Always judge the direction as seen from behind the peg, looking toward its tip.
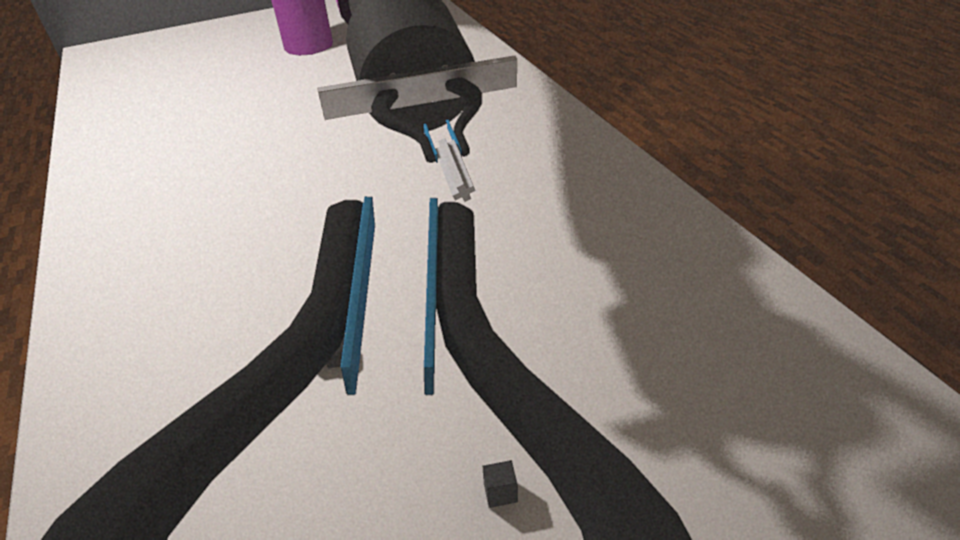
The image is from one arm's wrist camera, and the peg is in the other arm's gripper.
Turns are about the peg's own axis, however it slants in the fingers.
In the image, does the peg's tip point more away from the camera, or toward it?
Toward
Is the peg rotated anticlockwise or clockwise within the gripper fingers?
Clockwise
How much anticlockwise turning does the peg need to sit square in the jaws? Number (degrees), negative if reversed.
20
